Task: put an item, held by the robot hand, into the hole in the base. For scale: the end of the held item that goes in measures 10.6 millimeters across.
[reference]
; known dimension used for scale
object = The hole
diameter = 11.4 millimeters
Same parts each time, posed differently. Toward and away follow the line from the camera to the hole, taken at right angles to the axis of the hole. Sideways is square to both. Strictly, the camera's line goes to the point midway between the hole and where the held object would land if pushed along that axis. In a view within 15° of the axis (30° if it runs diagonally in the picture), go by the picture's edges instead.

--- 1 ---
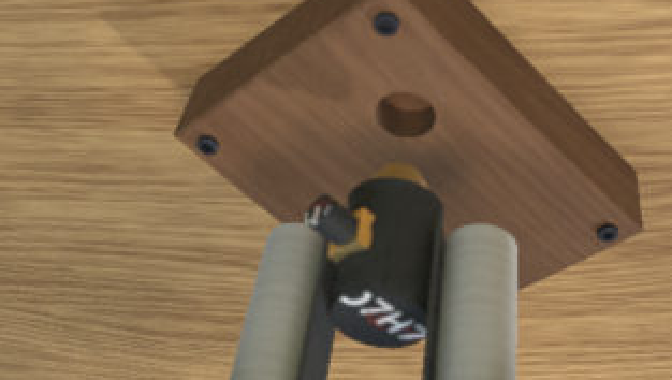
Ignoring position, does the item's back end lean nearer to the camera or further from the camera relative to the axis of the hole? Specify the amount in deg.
further, 2 deg

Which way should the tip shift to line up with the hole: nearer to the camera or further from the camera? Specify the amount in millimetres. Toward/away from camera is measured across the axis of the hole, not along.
nearer, 4.1 mm
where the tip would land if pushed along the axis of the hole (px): [407, 132]
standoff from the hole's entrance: 12.0 mm

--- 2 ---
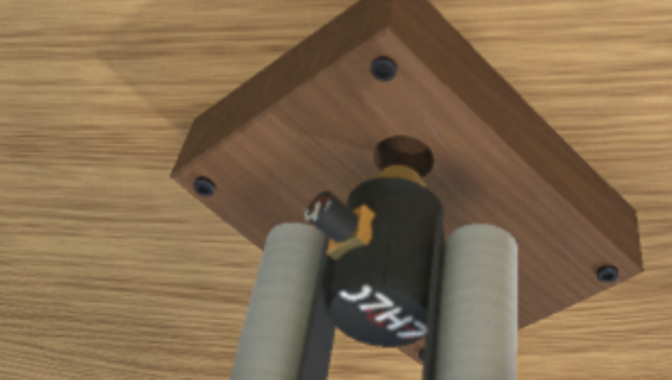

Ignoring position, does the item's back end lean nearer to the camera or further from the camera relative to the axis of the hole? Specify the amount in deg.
0 deg

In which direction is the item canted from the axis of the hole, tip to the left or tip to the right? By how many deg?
0 deg

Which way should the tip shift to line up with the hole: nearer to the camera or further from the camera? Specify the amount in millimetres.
0.0 mm
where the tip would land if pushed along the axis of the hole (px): [403, 158]
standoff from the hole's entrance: 5.9 mm

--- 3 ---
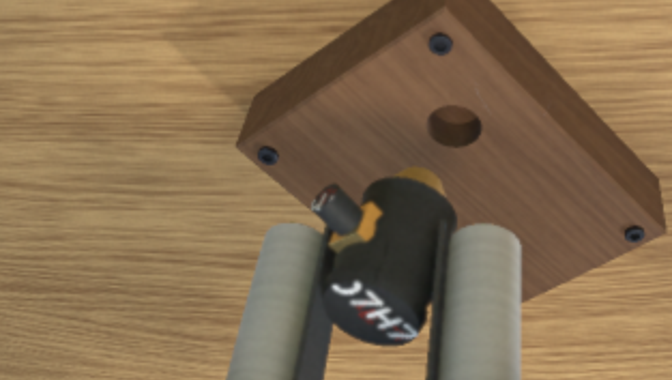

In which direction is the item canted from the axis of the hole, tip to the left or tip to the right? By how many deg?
right, 10 deg

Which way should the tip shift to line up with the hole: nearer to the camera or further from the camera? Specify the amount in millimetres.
further, 6.8 mm
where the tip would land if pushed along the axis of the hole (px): [432, 98]
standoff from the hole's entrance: 24.1 mm

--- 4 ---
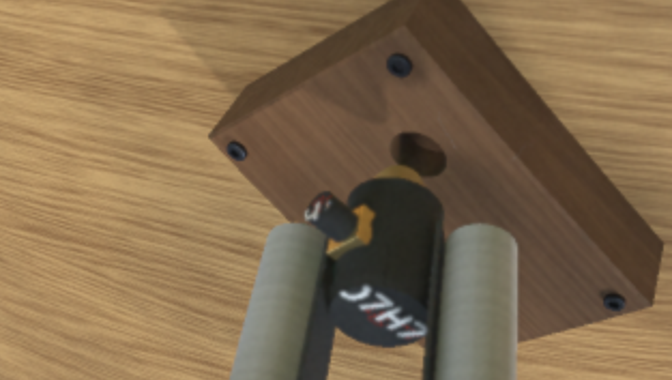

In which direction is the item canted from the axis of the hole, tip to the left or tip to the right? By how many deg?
left, 12 deg

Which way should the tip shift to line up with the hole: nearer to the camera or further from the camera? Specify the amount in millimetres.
further, 1.2 mm
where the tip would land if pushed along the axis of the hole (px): [416, 149]
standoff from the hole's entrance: 8.8 mm

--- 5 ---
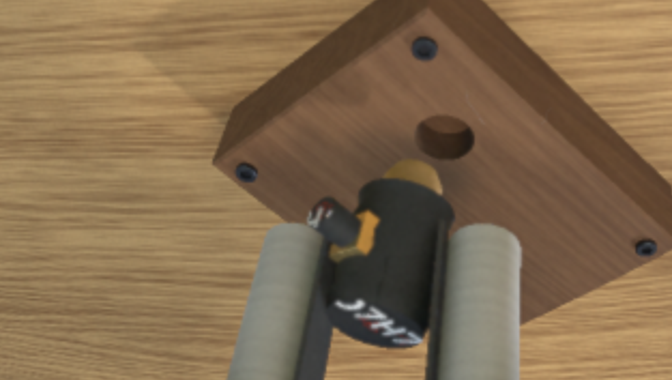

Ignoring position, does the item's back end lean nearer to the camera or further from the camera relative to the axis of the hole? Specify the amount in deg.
further, 10 deg

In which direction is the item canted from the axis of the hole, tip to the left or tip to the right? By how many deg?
right, 6 deg

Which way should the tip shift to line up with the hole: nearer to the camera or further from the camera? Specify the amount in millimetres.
further, 0.8 mm
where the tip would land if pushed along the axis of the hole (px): [421, 131]
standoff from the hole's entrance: 11.0 mm
